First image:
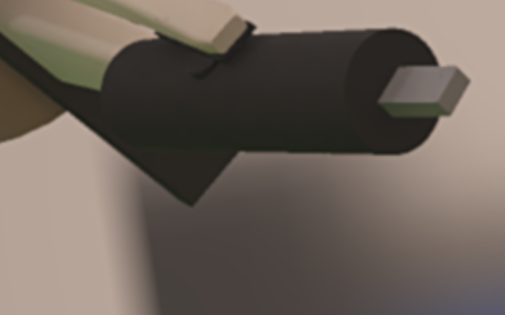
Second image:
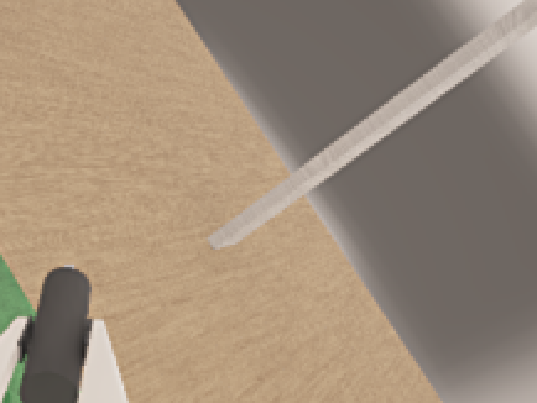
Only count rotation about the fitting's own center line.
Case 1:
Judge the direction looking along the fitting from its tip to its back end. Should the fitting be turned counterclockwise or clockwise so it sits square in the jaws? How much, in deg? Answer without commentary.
0°
